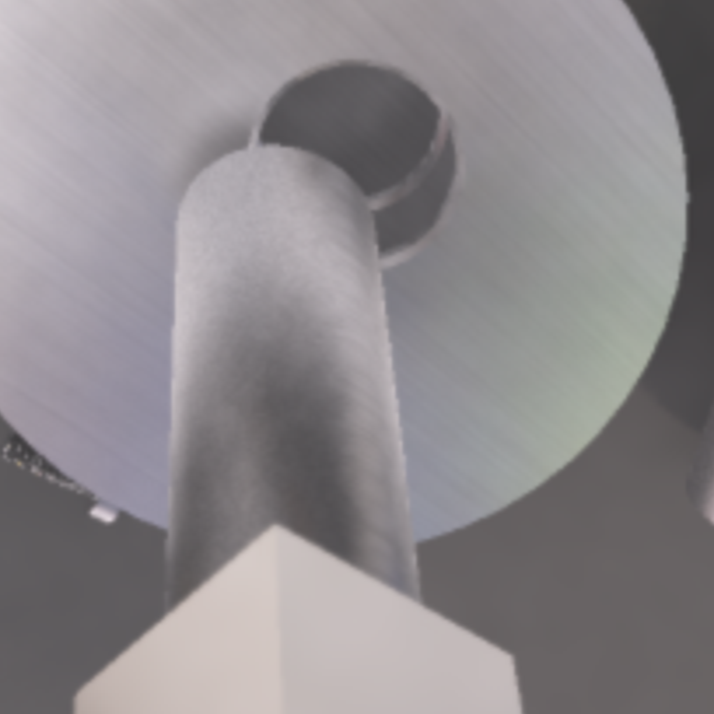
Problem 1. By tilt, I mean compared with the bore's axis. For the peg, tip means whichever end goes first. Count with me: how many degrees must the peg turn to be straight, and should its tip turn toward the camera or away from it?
8 degrees, away from the camera.

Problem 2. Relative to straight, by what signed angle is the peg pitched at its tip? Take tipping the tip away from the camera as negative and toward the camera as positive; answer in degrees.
+8°

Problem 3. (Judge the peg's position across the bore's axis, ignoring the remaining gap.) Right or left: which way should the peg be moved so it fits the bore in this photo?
right

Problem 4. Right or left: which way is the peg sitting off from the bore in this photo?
left

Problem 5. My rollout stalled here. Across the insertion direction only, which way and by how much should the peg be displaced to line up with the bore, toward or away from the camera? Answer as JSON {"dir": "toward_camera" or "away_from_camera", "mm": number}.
{"dir": "toward_camera", "mm": 6}
